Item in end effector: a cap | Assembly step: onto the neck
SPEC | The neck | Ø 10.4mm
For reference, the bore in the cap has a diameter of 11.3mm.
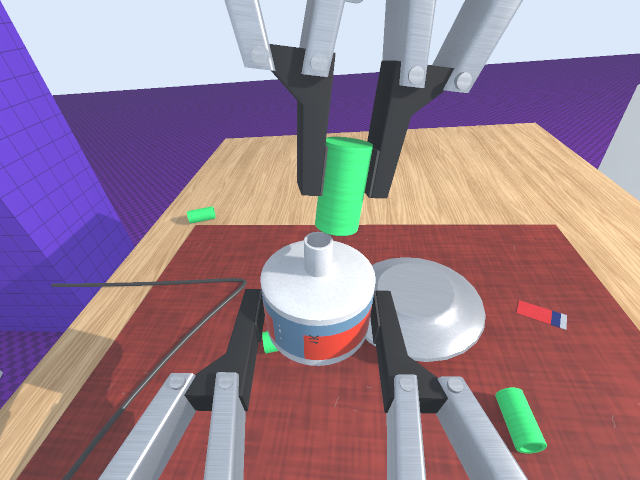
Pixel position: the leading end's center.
(336, 226)
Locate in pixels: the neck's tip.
(318, 240)
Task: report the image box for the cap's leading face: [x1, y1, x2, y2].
[314, 217, 357, 236]
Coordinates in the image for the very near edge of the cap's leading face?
(336, 236)
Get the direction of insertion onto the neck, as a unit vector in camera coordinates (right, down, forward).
[-0.01, 0.79, 0.62]
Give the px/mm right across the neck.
2.8
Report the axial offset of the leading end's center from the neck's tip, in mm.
1.7 mm
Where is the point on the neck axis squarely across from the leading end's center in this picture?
(318, 236)
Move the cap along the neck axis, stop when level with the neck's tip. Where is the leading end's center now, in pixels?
(336, 229)
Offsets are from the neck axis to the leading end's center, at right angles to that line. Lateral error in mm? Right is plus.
6.3 mm
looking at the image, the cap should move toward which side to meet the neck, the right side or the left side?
the left side
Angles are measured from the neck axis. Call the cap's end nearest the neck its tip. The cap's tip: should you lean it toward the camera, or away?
away
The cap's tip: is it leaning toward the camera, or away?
toward
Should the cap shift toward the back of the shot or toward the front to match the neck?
Toward the front
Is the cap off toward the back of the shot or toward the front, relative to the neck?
Toward the back
